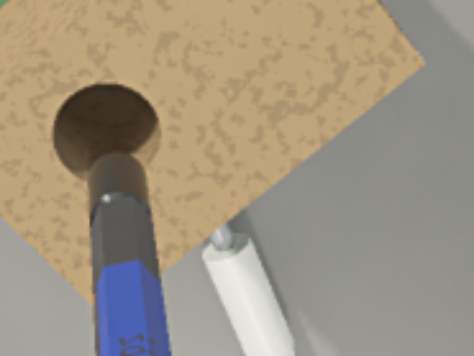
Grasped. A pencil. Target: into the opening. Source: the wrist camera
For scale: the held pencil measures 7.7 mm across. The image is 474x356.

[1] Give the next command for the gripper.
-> It's lined up and straight, so guide it straight in.
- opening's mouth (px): (106, 134)
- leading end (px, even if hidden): (116, 177)
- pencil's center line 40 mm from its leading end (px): (130, 323)
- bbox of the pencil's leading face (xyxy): [95, 157, 138, 197]
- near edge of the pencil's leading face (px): (115, 157)
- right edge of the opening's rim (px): (160, 130)
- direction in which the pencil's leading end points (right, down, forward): [-0.08, -0.47, 0.88]
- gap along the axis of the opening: 0.0193 m
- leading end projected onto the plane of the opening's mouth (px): (112, 125)
